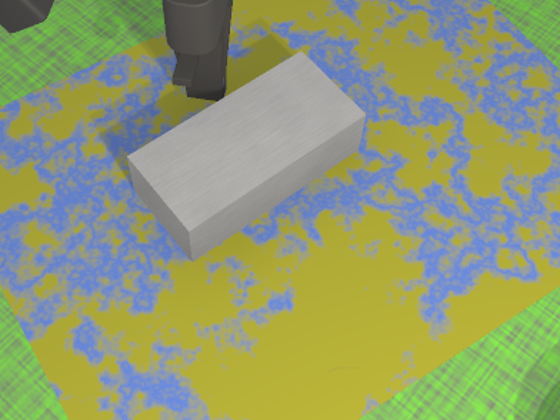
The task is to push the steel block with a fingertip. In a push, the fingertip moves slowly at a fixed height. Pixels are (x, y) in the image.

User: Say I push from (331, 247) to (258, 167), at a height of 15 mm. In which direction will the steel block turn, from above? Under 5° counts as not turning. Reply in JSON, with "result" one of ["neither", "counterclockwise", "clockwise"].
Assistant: {"result": "neither"}
